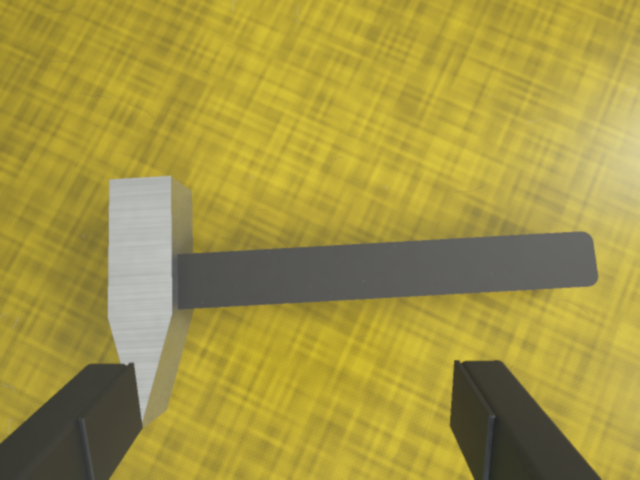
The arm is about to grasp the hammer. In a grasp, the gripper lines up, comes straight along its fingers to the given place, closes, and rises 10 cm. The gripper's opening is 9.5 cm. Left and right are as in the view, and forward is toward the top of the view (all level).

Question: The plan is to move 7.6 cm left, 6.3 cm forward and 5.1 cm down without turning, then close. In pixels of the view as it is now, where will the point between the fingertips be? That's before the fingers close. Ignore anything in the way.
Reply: (137, 219)

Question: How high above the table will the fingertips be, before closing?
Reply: 2.9 cm

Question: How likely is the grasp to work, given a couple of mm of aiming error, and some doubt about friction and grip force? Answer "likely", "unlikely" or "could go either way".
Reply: likely
